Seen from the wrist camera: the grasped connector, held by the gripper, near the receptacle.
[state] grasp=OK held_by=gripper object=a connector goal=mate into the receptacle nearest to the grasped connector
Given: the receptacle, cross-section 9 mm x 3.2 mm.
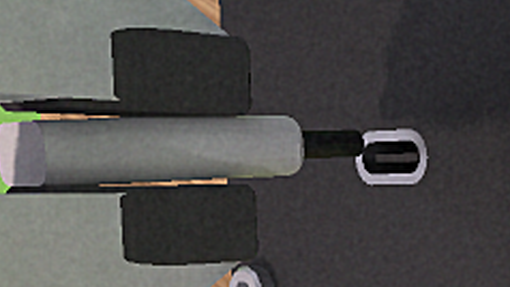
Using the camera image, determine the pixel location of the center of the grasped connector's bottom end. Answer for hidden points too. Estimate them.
(341, 144)
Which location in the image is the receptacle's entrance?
(390, 157)
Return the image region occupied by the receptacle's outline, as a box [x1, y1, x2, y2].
[362, 140, 420, 174]
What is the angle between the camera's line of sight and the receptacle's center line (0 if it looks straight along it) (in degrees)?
52
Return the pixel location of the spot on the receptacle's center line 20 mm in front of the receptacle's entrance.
(200, 154)
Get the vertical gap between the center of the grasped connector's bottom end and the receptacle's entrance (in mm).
6
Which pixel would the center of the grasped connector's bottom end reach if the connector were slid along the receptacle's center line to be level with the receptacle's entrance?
(390, 145)
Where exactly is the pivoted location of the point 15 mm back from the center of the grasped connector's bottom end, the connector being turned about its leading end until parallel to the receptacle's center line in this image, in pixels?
(191, 140)
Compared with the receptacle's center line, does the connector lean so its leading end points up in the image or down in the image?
up
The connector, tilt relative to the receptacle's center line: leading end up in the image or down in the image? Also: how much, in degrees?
3 deg up
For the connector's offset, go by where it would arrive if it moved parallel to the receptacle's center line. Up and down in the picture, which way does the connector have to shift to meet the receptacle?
Down
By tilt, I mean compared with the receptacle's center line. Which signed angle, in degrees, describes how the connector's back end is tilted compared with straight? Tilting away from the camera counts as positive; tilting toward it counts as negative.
+4°
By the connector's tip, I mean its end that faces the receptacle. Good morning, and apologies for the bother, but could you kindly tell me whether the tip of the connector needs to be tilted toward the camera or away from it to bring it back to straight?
Away
